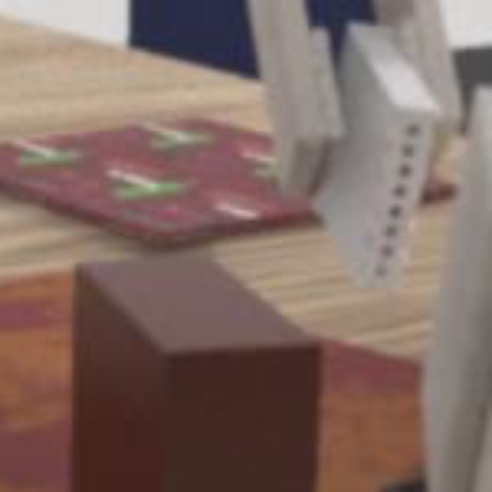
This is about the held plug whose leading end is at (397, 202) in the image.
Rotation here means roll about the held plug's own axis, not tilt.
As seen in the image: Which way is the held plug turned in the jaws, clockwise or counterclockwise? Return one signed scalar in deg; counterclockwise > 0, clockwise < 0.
-14
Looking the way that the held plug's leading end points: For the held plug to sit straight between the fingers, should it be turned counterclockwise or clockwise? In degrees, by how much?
14° clockwise
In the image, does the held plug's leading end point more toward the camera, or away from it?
Toward
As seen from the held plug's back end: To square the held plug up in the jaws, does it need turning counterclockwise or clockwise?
Clockwise
